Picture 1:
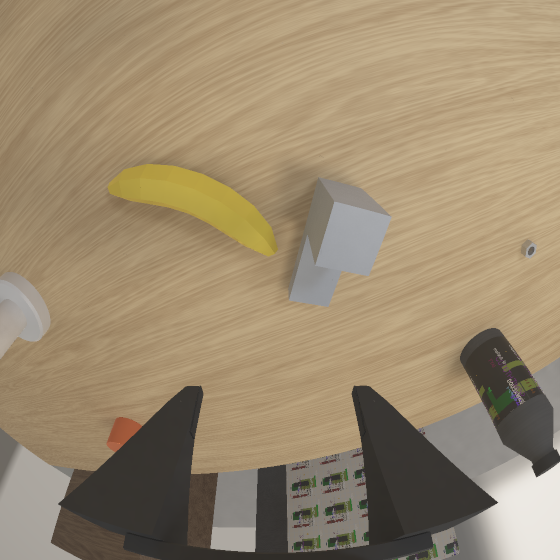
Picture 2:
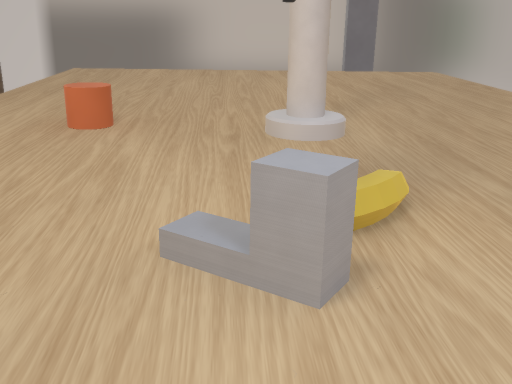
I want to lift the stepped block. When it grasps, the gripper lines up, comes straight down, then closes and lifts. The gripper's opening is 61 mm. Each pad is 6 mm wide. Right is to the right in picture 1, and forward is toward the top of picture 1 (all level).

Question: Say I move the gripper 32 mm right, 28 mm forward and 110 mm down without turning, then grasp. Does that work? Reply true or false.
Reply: true

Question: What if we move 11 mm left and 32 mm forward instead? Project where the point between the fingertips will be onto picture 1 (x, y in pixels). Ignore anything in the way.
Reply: (241, 333)

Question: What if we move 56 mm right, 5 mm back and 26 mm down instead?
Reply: (390, 349)

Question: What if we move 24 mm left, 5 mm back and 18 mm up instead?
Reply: (215, 434)

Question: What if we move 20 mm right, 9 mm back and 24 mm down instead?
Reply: (319, 361)

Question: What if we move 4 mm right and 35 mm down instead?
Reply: (286, 333)

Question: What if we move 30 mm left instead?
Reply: (203, 389)

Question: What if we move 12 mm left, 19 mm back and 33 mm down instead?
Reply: (255, 361)

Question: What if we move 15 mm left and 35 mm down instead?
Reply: (245, 334)
